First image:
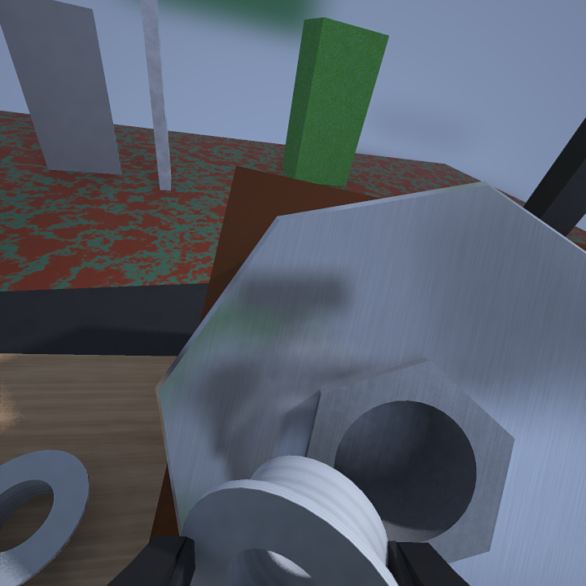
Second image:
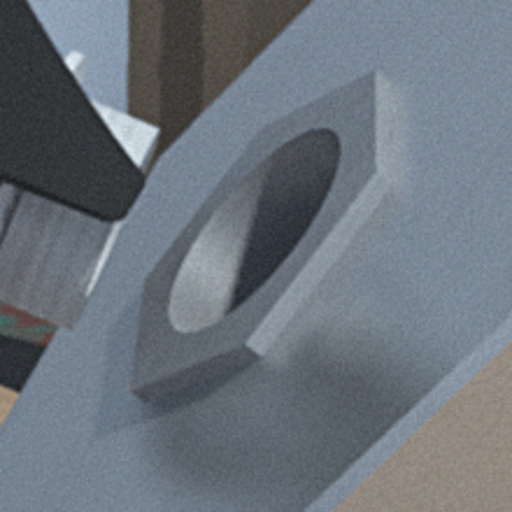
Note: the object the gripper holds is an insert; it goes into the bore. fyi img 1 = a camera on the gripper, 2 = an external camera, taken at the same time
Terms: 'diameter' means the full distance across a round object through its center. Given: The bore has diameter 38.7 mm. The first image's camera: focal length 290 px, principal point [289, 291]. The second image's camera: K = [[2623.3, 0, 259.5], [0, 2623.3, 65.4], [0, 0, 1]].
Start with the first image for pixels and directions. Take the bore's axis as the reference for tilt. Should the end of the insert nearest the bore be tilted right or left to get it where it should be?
left

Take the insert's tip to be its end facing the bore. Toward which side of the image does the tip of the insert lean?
Right

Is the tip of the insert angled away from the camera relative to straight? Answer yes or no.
no

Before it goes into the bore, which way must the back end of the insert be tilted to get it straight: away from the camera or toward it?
The back end must be tilted 2° toward the camera.

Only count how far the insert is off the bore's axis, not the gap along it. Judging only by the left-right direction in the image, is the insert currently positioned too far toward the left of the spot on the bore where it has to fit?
Yes
